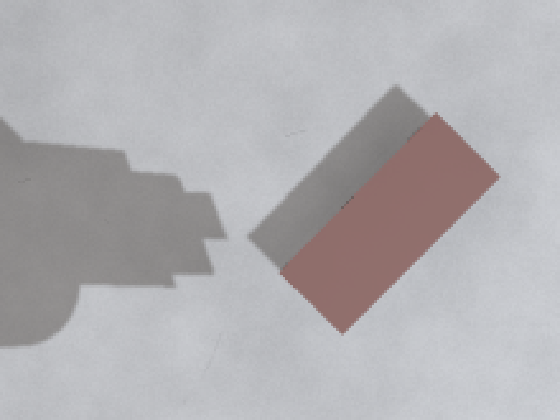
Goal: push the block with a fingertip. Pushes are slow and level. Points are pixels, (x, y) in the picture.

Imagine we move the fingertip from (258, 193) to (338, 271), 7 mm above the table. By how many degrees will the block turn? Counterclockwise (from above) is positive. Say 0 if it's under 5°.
38
